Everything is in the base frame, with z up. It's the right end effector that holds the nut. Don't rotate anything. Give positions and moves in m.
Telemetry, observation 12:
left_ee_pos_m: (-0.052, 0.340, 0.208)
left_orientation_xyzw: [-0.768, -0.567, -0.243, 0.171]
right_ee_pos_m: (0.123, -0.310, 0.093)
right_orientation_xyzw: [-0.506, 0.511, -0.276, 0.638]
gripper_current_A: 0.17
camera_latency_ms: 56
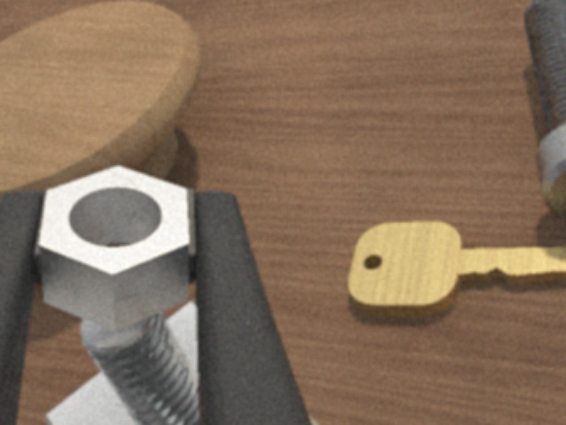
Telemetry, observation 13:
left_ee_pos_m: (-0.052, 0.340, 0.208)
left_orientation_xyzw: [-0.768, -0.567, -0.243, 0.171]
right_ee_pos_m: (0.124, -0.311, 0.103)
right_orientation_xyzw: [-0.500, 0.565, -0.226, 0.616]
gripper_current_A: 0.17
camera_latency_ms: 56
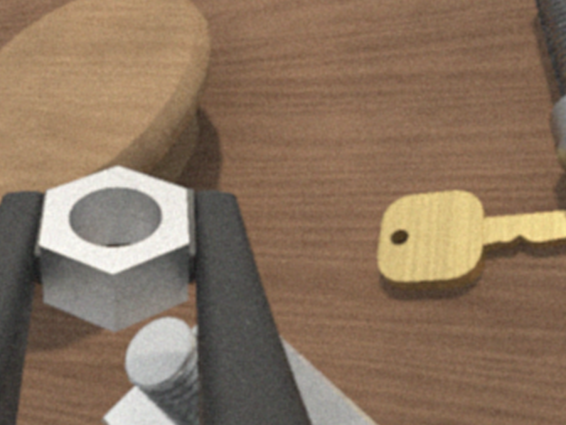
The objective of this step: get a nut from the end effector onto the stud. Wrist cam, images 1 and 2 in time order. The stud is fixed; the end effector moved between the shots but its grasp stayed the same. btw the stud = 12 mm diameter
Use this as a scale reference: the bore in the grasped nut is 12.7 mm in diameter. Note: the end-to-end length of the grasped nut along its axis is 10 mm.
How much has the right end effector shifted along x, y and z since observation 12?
(0.001, -0.001, 0.010)

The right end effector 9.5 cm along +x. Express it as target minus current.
(0.095, 0.000, 0.000)
